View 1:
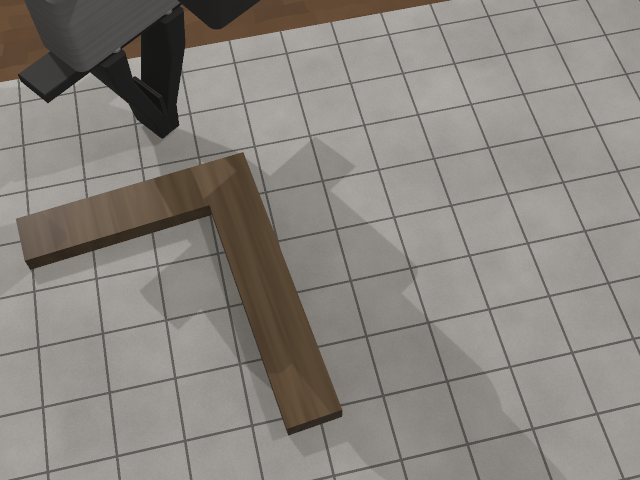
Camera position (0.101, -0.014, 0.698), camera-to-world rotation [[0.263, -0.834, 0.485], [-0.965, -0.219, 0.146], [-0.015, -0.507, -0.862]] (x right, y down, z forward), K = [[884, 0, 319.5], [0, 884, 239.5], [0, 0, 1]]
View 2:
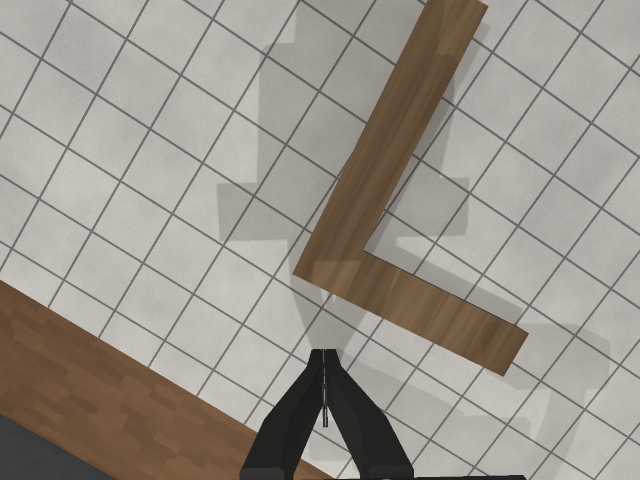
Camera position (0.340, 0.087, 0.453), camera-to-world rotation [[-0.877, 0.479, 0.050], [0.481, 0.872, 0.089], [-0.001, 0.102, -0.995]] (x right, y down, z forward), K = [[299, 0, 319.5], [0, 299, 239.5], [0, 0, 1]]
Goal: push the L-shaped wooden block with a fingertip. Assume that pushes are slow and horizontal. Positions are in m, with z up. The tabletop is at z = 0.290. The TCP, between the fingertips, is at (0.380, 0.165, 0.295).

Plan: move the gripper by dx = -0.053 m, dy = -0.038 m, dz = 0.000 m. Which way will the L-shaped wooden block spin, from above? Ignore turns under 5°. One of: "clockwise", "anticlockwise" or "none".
none

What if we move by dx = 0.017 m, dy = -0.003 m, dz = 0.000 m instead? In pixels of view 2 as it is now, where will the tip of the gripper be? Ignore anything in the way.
(295, 377)
